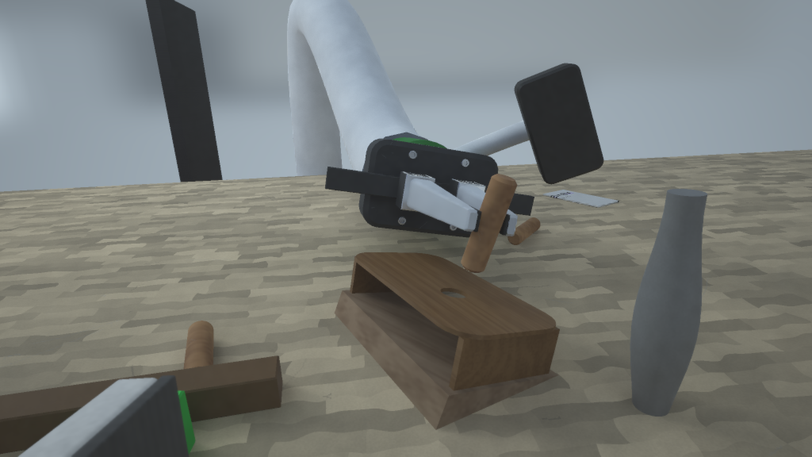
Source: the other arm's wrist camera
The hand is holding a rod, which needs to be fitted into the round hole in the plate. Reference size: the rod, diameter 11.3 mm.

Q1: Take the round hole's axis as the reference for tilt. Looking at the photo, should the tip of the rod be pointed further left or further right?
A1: It should be pointed further right.
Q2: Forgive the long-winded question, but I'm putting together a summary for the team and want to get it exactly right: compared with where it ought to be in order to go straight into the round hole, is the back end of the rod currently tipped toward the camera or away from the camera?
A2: Toward
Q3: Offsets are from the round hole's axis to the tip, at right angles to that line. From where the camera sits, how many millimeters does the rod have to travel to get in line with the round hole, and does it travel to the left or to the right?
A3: 6 mm, to the left
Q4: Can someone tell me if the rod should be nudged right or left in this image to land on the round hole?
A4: It should be nudged left.
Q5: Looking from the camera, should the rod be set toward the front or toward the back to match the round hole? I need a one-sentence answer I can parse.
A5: It should be set toward the front.
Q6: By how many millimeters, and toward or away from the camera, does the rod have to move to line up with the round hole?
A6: 9 mm toward the camera.
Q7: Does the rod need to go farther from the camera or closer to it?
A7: Closer to the camera, by 9 mm.
